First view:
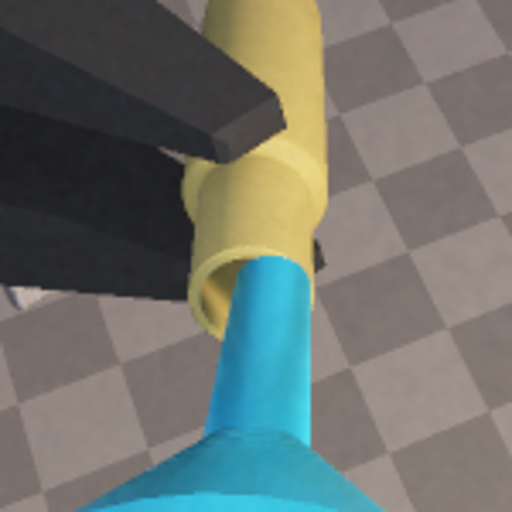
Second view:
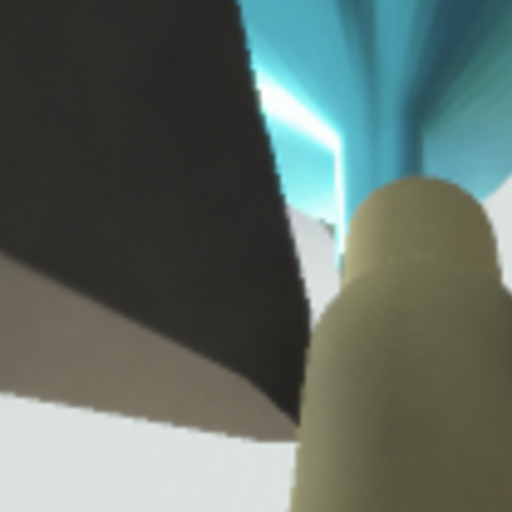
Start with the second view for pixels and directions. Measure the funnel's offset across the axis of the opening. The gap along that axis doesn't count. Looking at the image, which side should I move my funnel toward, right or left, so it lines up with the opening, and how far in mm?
Right, 5 mm
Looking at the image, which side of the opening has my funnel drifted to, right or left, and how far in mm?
Left, 5 mm
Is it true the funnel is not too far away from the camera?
No
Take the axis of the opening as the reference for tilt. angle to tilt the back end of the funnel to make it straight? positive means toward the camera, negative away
-3°
